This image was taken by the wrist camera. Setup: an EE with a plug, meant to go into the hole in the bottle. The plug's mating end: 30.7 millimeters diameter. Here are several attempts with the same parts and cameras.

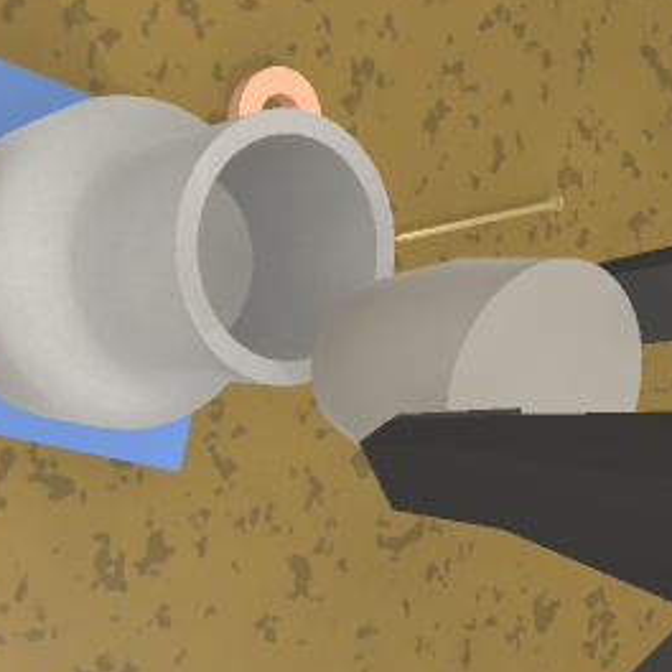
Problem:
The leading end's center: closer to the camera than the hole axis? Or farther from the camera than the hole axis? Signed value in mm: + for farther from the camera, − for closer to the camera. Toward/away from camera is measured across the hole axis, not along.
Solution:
+14.0
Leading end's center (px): x=375, y=359
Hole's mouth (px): x=291, y=249
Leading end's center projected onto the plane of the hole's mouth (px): x=368, y=359

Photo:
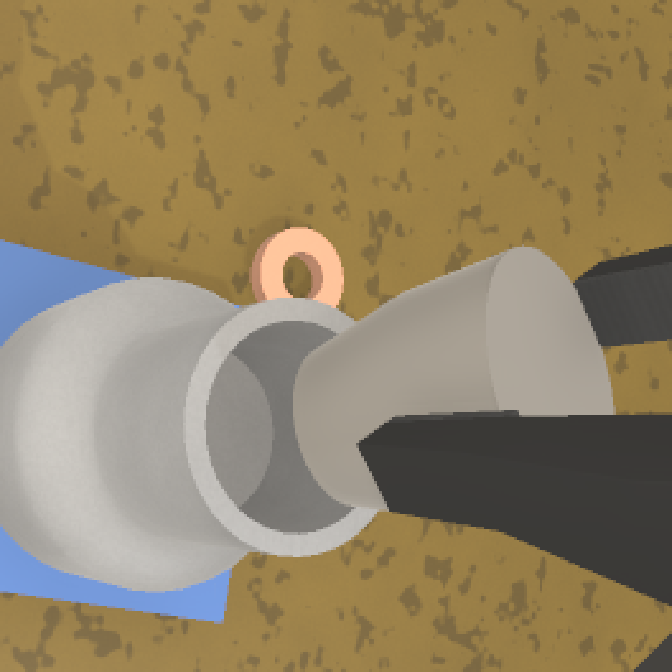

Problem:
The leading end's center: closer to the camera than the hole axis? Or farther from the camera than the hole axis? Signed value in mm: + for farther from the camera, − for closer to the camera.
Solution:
+3.4
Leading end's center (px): x=343, y=425
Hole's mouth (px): x=298, y=426
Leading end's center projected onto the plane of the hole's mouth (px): x=318, y=426

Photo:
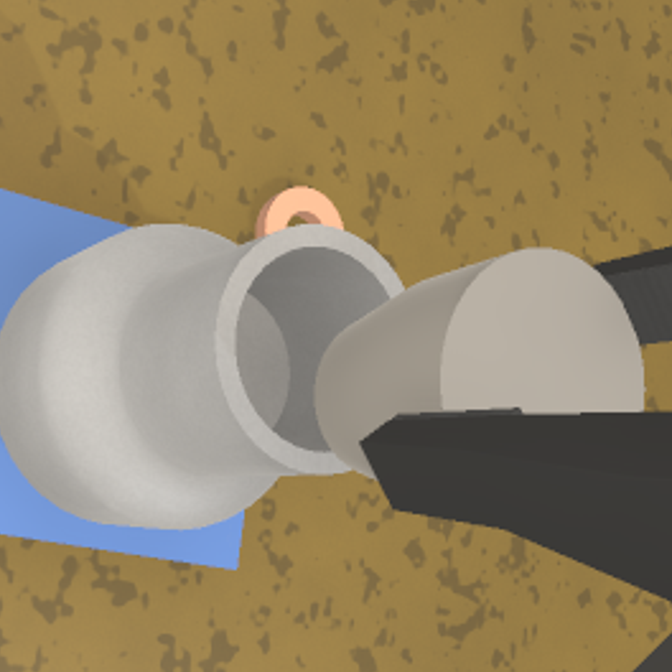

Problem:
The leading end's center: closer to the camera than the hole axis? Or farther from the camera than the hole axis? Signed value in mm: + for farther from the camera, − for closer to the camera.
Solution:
+3.4
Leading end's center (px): x=380, y=397
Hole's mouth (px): x=323, y=349
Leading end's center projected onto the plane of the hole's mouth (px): x=348, y=401
